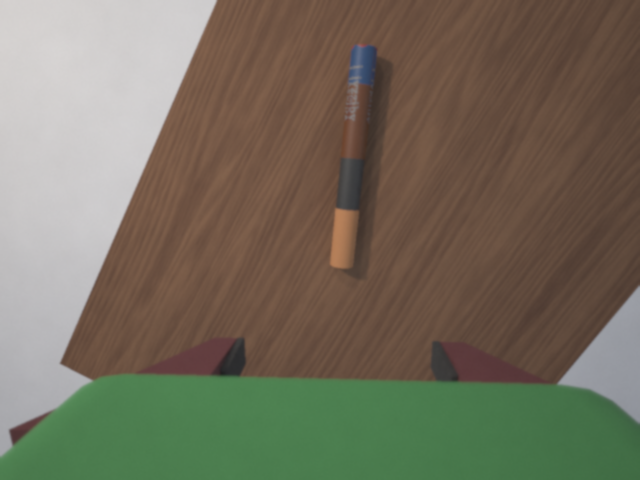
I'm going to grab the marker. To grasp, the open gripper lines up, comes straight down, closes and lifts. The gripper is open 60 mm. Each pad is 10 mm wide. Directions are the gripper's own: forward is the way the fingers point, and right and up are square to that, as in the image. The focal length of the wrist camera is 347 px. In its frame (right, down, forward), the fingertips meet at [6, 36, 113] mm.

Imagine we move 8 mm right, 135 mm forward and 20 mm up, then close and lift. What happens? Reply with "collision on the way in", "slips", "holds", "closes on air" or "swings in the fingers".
holds
